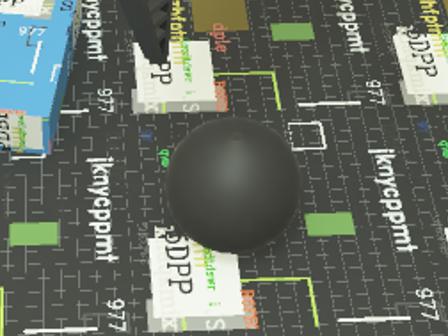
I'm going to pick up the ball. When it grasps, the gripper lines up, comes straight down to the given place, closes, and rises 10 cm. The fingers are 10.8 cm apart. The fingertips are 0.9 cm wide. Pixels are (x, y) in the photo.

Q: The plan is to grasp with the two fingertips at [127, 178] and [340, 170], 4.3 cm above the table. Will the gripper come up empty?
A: No
